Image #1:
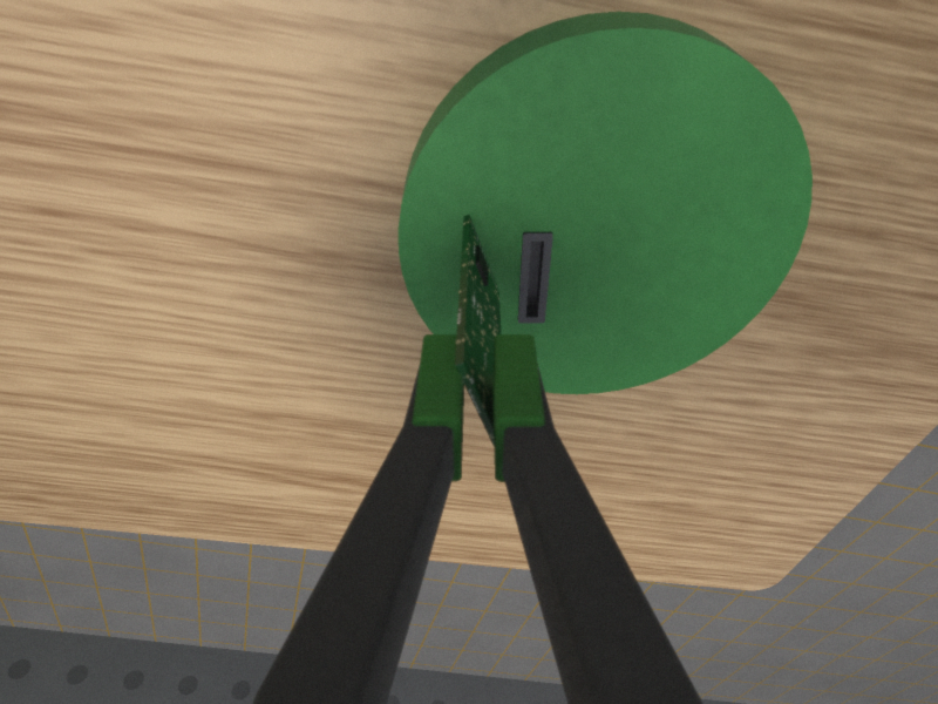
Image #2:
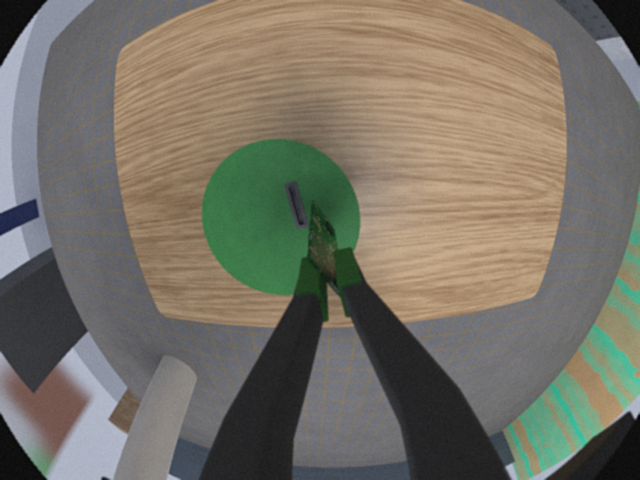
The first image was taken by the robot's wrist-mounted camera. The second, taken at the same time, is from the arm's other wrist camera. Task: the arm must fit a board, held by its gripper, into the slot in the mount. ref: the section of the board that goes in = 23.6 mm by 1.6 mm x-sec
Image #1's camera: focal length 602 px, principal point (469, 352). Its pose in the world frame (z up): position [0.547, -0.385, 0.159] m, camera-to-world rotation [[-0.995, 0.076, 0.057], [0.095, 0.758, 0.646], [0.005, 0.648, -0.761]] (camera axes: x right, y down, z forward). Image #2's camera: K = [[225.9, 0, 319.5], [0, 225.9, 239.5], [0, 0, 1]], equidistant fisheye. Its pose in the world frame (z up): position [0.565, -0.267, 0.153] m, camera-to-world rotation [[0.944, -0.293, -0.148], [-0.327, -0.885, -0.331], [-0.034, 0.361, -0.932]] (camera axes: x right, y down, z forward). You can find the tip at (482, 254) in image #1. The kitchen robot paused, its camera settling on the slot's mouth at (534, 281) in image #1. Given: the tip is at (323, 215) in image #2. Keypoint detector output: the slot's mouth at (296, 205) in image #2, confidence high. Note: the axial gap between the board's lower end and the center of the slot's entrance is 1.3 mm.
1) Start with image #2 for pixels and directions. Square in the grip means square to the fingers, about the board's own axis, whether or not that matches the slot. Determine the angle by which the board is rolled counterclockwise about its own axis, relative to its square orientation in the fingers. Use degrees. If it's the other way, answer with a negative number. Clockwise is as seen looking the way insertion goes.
20.2
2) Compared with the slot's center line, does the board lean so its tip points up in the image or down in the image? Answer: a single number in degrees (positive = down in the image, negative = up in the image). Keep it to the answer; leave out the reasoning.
-5.4
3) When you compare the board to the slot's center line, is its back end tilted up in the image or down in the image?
down
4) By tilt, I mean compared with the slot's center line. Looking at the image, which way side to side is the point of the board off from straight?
Left
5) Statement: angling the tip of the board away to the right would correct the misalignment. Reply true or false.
true
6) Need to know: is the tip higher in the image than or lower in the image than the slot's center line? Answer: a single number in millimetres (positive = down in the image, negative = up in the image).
5.8
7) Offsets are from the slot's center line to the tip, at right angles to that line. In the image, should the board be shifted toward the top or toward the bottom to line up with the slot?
Toward the top
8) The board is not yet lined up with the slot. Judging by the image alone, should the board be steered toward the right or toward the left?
Toward the left
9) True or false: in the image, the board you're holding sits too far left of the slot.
False
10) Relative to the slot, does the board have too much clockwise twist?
No.
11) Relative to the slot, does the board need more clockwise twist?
Yes.
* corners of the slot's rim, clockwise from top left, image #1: (531, 241), (544, 241), (537, 317), (525, 317)
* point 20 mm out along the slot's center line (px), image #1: (541, 324)
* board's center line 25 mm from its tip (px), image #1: (482, 300)
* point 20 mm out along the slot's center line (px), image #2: (291, 214)
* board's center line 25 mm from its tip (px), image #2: (324, 232)
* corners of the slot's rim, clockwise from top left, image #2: (288, 186), (293, 185), (304, 224), (299, 225)
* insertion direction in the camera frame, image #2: [0.03, -0.36, 0.93]
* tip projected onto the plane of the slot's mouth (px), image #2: (323, 215)
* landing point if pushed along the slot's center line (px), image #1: (481, 251)
